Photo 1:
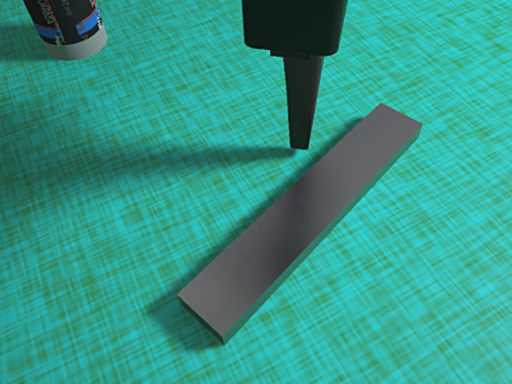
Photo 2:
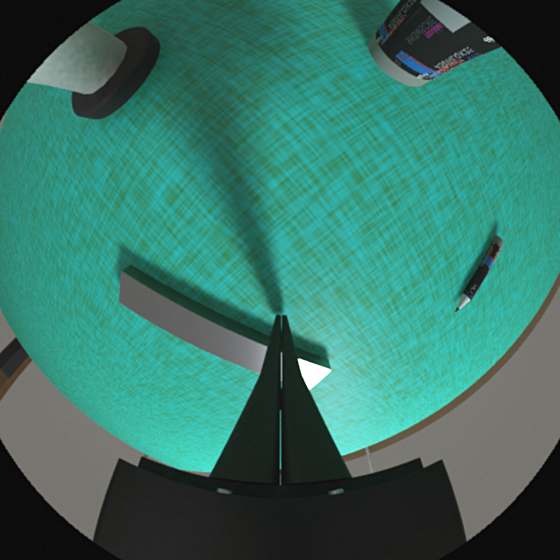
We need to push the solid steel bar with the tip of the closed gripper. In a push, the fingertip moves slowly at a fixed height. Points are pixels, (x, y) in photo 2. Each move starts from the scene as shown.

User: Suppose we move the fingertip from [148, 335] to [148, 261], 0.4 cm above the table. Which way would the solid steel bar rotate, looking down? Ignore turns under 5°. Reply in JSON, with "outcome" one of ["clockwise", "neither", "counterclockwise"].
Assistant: {"outcome": "clockwise"}

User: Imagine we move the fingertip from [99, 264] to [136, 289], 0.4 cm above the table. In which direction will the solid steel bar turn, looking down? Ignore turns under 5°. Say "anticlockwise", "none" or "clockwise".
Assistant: none

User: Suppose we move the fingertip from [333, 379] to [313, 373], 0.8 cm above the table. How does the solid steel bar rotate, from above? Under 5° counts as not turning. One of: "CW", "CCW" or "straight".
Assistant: straight
